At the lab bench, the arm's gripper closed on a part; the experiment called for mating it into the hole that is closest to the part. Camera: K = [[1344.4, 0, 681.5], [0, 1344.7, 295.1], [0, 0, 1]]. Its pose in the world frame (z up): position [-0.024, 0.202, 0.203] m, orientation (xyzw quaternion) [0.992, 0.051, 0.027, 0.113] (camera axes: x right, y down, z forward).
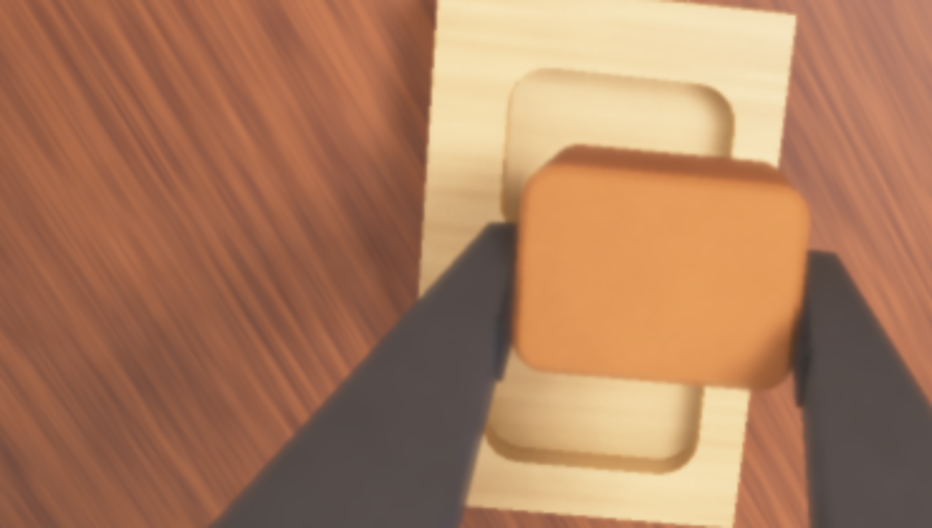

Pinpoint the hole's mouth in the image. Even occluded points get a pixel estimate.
(617, 164)
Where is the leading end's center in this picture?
(663, 238)
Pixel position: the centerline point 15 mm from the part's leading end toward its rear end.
(661, 259)
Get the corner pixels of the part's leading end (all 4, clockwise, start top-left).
(557, 147), (782, 168), (766, 327), (545, 307)
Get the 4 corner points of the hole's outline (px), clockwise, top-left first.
(510, 63), (740, 87), (719, 261), (496, 239)
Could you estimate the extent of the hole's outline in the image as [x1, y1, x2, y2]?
[496, 63, 740, 261]
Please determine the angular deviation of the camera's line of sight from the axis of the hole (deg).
8
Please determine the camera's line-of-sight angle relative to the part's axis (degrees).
8
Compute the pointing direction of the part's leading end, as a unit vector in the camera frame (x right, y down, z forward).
[0.00, -0.18, 0.98]
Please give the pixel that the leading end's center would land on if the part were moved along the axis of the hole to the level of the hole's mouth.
(656, 190)
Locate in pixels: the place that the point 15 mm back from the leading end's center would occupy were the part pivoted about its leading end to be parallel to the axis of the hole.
(667, 266)
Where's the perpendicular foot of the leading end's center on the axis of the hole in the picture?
(615, 206)
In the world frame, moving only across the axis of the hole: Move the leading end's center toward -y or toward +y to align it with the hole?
+y
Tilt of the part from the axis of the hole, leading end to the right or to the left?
right
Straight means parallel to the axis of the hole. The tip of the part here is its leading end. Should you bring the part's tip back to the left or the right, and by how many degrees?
The left, 2°
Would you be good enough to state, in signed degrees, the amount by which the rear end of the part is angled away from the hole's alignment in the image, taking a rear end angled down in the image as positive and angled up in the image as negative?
-3°
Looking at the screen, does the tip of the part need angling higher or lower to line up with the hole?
Higher
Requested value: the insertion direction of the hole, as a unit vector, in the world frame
[0.00, 0.00, -1.00]
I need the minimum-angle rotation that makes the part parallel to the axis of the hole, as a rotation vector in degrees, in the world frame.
[2, 3, 0]
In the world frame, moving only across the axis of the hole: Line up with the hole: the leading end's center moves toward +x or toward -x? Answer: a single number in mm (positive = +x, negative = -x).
-5.5
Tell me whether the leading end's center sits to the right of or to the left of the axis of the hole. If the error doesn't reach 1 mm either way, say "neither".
right
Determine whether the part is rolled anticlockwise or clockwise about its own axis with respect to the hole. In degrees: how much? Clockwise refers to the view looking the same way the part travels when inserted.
1° anticlockwise
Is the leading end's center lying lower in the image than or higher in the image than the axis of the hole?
lower
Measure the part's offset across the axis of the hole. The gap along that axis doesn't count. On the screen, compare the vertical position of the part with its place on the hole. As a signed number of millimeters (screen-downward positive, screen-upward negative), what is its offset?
+3.6 mm
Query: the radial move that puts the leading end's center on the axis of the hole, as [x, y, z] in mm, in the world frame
[-5.5, 3.0, 0.0]
